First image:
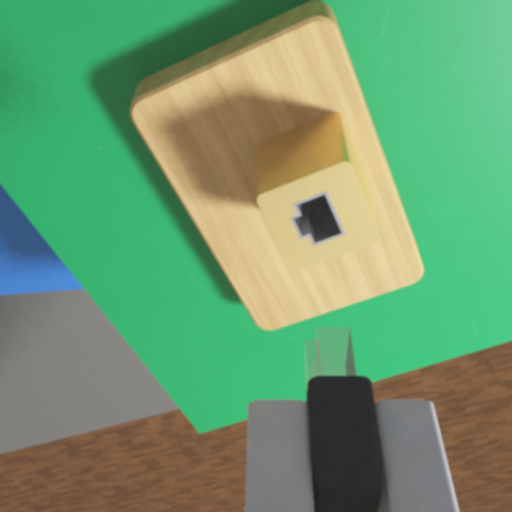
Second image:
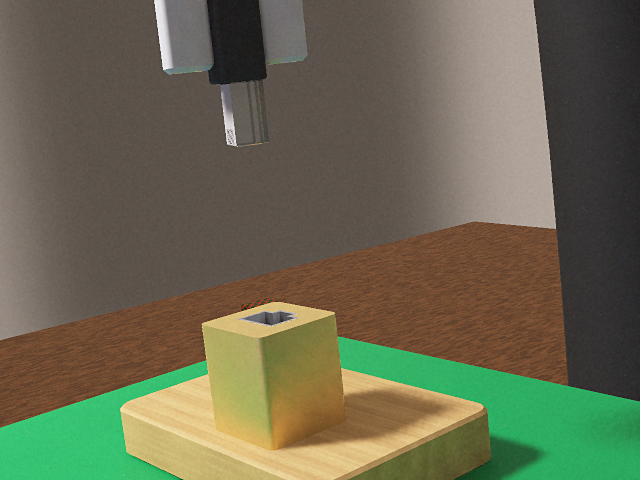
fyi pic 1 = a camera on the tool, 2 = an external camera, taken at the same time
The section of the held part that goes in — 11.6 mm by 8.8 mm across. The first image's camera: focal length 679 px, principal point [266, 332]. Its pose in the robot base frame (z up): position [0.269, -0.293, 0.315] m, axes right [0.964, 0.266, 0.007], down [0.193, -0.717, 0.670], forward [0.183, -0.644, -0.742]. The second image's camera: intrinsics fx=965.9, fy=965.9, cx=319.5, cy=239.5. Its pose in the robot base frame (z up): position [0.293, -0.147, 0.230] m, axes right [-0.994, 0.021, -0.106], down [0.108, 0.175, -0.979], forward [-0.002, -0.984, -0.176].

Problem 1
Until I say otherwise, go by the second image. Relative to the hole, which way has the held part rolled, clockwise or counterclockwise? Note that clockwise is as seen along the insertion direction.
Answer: Clockwise
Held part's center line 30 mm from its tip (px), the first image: [343, 466]
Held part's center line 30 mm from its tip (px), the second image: [230, 18]
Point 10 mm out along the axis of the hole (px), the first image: [322, 242]

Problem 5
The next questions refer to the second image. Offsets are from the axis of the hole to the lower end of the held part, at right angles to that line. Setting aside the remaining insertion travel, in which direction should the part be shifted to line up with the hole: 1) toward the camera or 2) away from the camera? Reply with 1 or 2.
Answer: 1

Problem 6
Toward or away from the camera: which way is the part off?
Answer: Away from the camera
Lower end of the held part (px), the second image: [245, 144]
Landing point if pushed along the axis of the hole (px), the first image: [318, 230]
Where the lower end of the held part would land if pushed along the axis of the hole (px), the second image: [265, 315]
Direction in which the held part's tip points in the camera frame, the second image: [0.10, 0.98, 0.17]
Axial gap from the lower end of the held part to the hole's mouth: 42.9 mm
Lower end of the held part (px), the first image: [331, 346]
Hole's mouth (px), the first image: [319, 219]
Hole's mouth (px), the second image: [268, 318]
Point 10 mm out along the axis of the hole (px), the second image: [263, 279]

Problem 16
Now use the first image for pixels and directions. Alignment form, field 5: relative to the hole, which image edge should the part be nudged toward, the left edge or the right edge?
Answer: Right edge

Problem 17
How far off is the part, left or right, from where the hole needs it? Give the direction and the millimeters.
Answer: 0.7 mm left

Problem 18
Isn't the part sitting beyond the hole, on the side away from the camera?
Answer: Yes

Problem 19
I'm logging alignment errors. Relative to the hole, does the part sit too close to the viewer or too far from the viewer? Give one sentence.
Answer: It sits too far from the viewer.
